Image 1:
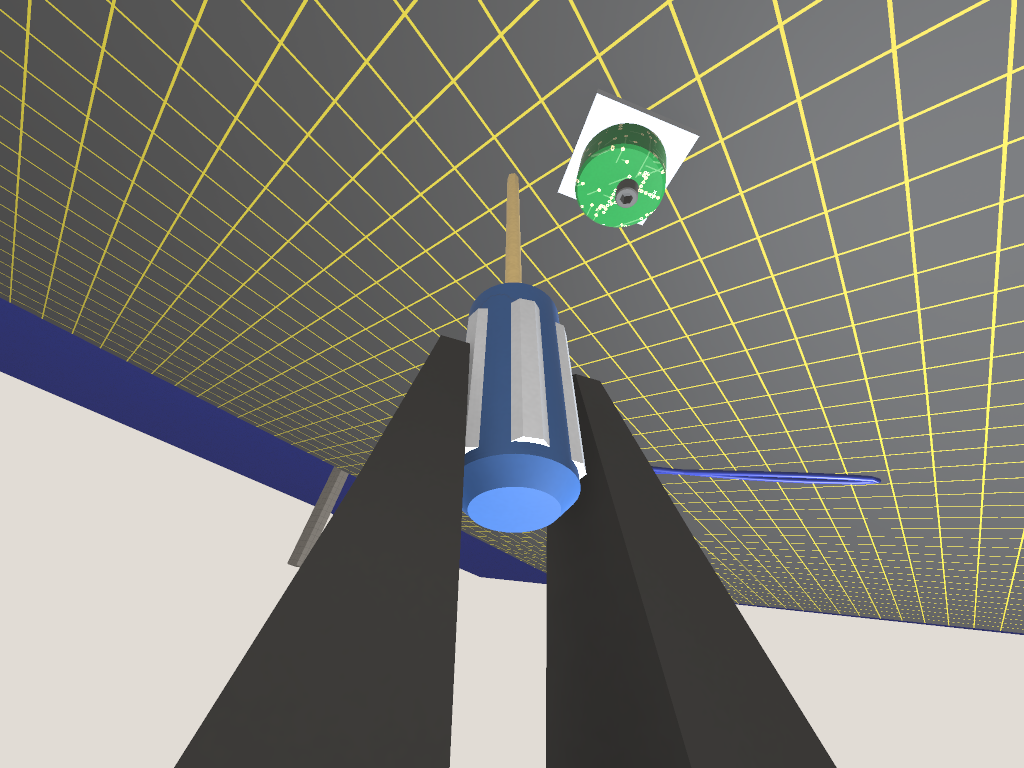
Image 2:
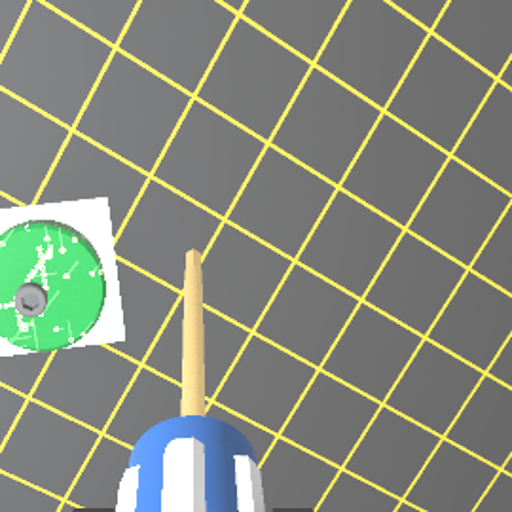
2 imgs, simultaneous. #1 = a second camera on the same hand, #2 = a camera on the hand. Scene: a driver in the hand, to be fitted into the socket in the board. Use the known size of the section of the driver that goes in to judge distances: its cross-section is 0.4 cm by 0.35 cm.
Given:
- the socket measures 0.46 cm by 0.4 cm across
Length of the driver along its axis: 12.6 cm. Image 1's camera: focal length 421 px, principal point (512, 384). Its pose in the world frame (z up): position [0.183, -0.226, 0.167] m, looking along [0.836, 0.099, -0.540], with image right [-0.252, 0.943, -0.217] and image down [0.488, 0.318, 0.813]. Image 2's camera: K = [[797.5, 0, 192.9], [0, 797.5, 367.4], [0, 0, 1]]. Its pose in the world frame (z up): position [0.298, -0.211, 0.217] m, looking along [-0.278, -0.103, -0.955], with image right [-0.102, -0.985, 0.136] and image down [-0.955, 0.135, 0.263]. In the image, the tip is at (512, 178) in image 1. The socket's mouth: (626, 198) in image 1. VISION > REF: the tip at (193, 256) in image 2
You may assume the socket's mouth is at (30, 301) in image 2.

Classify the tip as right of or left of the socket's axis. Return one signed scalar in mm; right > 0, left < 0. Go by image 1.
-40.2

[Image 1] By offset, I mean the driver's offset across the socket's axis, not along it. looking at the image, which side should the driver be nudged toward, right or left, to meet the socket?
right

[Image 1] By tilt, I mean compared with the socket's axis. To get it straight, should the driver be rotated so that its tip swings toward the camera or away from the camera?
Toward the camera

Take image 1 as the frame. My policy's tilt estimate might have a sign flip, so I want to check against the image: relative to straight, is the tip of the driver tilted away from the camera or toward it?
The tip is tilted away from the camera.

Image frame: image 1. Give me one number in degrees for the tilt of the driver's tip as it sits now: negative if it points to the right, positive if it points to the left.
+11°

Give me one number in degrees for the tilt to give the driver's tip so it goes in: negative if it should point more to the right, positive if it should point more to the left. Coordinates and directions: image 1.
-11°
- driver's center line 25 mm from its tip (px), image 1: (513, 208)
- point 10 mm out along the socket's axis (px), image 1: (624, 215)
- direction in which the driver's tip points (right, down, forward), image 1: [0.00, -0.71, 0.70]
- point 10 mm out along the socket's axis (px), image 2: (27, 310)
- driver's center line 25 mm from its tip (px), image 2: (193, 301)
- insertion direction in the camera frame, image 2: [-0.14, -0.26, 0.96]
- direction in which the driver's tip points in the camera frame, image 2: [0.00, -0.50, 0.86]
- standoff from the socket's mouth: 3.0 mm
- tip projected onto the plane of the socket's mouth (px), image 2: (191, 254)
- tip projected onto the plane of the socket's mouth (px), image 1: (514, 173)
